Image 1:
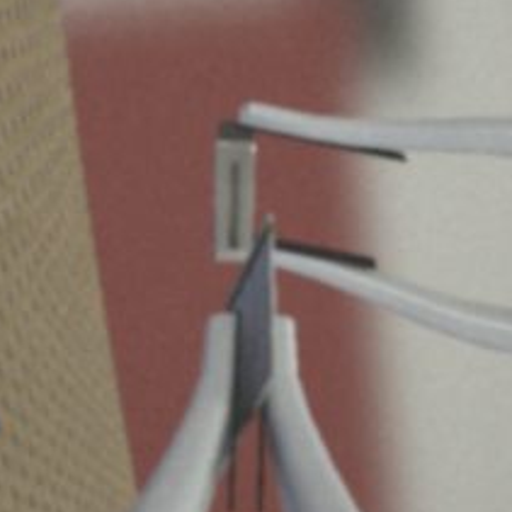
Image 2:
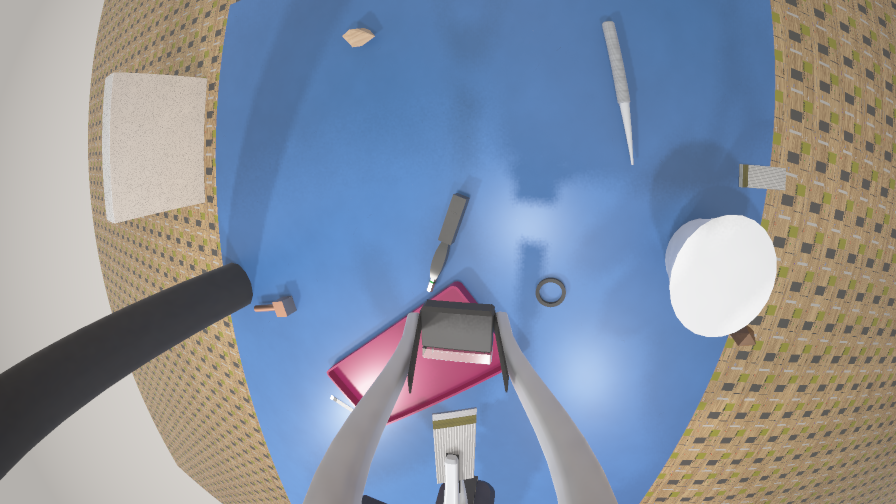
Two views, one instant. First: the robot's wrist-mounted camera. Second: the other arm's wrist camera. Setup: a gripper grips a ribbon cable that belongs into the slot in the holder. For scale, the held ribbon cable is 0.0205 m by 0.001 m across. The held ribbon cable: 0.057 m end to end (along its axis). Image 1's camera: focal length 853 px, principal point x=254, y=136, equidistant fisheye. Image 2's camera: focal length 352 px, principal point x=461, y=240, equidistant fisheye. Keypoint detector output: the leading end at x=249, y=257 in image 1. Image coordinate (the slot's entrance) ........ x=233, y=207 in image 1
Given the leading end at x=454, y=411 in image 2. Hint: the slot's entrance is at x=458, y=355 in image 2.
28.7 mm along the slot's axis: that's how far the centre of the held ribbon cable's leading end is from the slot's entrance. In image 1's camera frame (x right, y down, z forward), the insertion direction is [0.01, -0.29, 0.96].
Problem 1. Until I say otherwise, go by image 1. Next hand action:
Twist the ribbon cable 23° counterclockwise, as seen from its rear end. Shift the ribbon cable 0.40 cm left and 0.11 cm away from the camera. Then guide it straight in.
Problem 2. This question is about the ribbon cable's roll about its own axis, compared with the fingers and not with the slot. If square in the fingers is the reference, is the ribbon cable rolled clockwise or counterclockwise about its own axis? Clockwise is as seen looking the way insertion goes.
clockwise
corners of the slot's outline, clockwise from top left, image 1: x=229, y=162, x=239, y=162, x=237, y=250, x=227, y=249
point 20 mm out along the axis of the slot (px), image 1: x=230, y=242
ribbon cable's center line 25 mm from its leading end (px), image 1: x=247, y=318
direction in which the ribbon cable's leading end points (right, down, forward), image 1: [0.01, -0.29, 0.96]
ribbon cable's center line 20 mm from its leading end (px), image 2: x=455, y=439
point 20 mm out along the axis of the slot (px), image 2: x=458, y=391
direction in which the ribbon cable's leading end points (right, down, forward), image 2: [0.00, -0.96, -0.27]
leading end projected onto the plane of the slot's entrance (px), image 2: x=454, y=361
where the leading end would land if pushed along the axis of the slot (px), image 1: x=251, y=203
